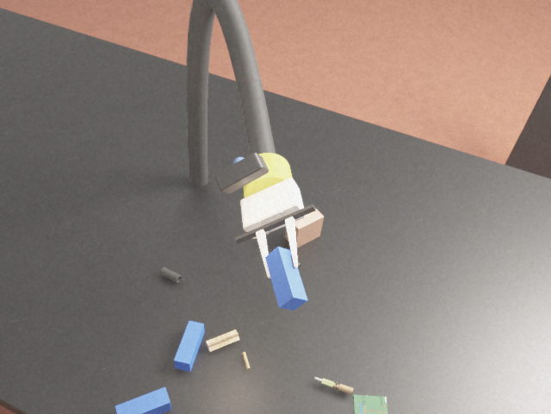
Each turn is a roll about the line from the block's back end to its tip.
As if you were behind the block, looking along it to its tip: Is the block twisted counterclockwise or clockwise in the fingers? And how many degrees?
clockwise, 24°
